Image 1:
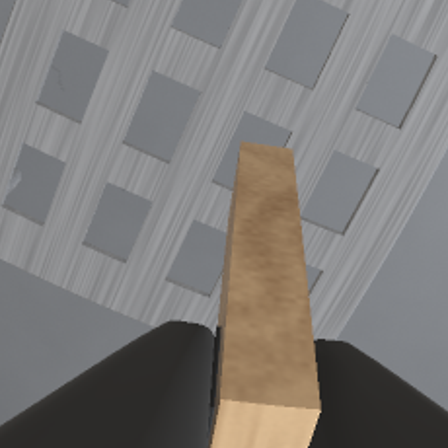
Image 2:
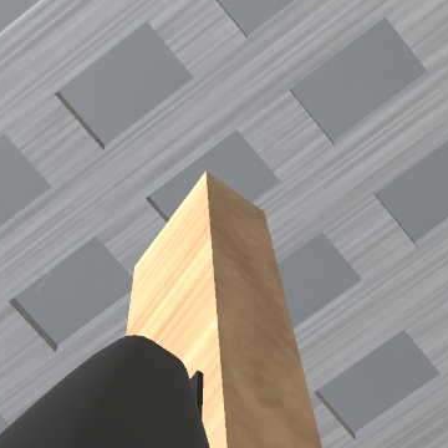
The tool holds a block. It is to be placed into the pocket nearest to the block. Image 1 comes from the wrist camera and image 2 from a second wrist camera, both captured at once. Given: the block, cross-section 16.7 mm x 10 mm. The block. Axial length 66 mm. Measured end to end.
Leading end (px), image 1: [259, 183]
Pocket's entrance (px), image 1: [251, 157]
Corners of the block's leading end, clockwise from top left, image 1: [240, 140], [292, 148], [277, 223], [228, 216]
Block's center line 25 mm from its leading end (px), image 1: [259, 252]
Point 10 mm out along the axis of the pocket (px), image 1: [251, 173]
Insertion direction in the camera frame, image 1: [0.00, -0.20, 0.98]
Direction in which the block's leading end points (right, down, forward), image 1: [0.01, -0.27, 0.96]
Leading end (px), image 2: [199, 238]
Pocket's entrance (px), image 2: [213, 191]
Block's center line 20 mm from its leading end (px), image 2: [202, 307]
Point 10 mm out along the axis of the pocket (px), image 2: [213, 219]
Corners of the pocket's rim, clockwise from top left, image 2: [145, 198], [236, 129], [282, 184], [191, 251]
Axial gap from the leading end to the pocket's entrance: 17 mm
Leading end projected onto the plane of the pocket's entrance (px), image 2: [202, 189]
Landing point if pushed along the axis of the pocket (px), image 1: [259, 155]
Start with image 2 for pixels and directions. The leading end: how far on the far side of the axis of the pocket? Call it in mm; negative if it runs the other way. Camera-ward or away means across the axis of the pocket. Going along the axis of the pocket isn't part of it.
0
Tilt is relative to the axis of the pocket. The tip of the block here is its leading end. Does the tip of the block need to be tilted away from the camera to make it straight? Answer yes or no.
no
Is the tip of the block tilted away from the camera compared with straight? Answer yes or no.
yes
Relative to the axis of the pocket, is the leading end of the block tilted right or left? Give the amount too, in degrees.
2° left
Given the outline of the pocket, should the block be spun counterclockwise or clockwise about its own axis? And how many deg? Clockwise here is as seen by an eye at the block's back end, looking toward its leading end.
15° clockwise
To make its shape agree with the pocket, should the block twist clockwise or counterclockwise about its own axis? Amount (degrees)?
15° clockwise
